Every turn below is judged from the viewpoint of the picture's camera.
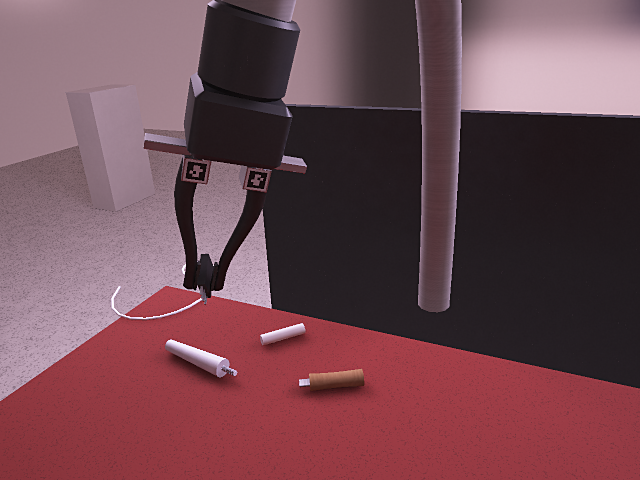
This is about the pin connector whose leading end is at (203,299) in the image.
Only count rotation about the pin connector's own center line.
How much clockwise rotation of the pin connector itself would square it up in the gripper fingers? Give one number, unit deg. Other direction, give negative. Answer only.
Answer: +22
